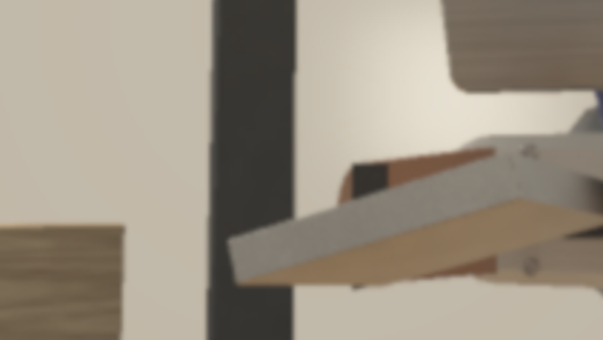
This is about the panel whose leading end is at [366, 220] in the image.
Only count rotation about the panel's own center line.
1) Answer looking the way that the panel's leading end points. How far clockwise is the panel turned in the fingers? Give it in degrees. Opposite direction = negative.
16.3
